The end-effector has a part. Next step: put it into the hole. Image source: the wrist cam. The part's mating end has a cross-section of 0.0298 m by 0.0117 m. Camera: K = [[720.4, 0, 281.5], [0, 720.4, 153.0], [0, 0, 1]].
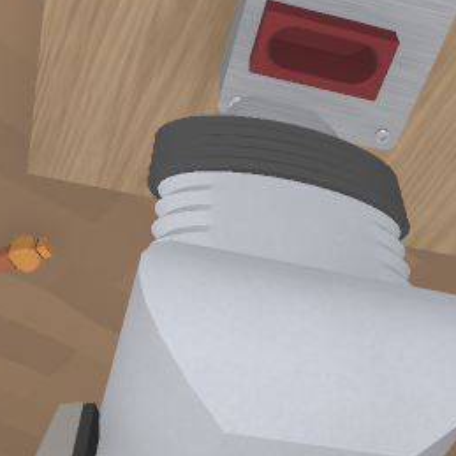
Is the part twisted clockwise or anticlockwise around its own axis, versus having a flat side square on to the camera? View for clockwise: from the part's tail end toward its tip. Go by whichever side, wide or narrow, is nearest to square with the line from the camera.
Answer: clockwise
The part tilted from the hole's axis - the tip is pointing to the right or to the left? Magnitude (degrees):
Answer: 0°
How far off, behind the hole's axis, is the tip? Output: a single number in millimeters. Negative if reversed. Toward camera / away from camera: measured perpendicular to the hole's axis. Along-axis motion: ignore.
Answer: 1.1
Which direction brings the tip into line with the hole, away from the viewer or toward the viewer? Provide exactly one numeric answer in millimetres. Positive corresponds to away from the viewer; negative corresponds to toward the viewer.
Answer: -1.1
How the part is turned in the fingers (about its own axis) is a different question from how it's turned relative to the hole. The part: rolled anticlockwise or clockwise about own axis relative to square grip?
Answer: clockwise
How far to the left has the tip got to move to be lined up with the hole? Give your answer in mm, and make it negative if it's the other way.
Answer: -13.6
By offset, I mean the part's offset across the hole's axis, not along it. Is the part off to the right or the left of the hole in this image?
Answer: The left
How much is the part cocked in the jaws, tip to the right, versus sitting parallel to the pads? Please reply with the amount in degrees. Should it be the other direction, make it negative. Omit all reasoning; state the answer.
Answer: 0
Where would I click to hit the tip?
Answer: (277, 117)
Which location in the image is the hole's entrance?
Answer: (323, 58)
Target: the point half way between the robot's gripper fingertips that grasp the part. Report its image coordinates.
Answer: (289, 395)
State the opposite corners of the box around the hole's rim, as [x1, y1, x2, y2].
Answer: [268, 29, 378, 86]
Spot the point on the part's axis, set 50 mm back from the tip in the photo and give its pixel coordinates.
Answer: (285, 260)
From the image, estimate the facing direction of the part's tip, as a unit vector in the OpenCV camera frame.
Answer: [-0.04, -0.60, 0.80]
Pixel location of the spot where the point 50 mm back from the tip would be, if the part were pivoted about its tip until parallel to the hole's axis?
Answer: (285, 260)
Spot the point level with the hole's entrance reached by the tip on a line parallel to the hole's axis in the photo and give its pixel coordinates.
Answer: (275, 67)
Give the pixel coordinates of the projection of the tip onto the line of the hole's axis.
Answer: (331, 107)
